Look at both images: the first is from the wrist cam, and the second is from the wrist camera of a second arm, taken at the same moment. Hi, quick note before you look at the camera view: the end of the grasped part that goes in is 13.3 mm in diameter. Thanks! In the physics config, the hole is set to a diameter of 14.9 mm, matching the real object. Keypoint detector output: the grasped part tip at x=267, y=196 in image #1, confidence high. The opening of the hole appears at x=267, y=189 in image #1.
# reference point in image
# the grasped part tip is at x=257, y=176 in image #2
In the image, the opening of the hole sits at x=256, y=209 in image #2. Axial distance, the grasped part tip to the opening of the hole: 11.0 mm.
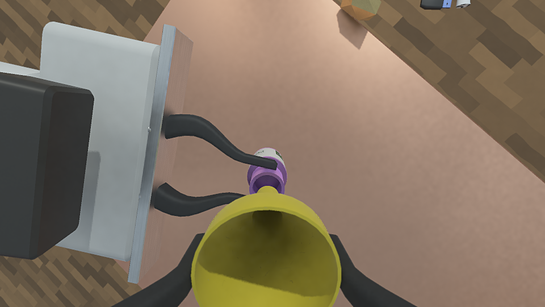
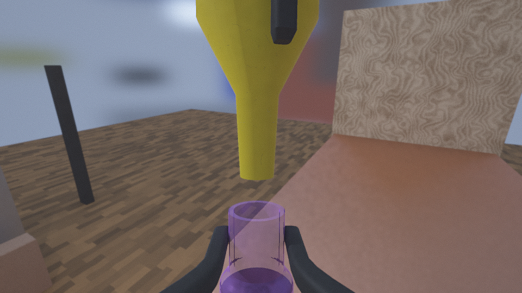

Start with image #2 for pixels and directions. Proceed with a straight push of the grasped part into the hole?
Yes. It's lined up and straight, so slide it straight in.
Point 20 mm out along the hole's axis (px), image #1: x=266, y=203
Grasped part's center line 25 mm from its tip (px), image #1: x=267, y=220
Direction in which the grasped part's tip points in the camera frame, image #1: [-0.01, -0.16, 0.99]
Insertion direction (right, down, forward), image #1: [-0.02, -0.16, 0.99]
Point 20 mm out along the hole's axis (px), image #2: x=256, y=148
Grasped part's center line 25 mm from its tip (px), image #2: x=257, y=96
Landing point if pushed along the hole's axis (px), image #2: x=256, y=209
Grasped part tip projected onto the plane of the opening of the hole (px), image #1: x=267, y=189
